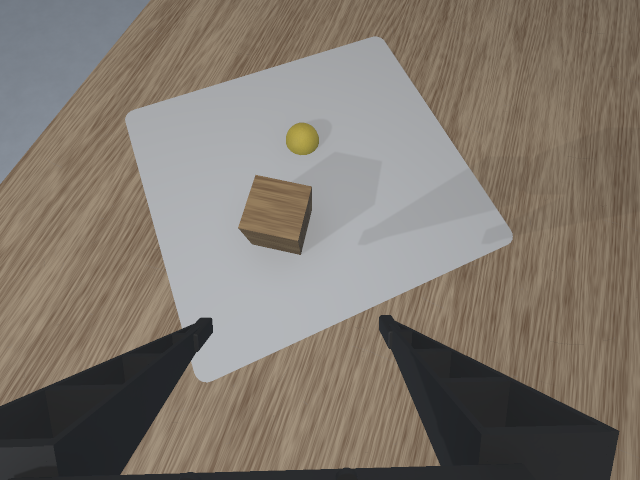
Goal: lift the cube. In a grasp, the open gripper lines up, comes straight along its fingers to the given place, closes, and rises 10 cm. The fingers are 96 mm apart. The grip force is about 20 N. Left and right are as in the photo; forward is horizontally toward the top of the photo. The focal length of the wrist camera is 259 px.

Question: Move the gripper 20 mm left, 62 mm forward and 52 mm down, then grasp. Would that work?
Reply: No.

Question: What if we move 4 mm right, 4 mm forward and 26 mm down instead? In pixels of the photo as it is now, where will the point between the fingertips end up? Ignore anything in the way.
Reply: [304, 317]

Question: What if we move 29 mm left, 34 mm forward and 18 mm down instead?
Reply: [256, 270]

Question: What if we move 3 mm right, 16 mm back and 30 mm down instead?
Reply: [304, 346]

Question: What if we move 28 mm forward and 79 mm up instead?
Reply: [283, 238]

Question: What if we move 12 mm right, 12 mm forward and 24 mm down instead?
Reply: [316, 304]

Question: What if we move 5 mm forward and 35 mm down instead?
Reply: [299, 314]

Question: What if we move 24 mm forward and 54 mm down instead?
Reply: [301, 291]
